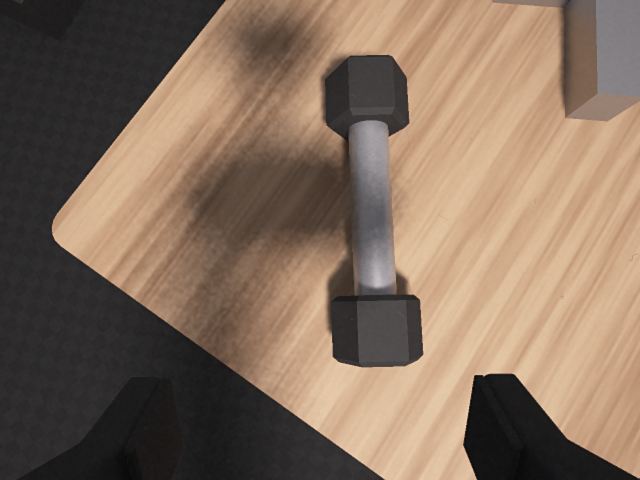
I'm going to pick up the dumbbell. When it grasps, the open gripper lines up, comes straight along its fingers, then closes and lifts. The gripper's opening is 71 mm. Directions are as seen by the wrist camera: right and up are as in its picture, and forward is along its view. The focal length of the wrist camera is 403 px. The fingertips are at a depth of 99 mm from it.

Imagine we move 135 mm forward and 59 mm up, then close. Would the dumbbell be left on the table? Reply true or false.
true

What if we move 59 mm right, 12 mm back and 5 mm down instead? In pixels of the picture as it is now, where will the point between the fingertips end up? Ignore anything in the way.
[597, 461]

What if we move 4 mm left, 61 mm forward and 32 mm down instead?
[312, 426]

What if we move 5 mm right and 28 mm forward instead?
[337, 373]

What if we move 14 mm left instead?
[264, 411]

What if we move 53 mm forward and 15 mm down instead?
[321, 390]
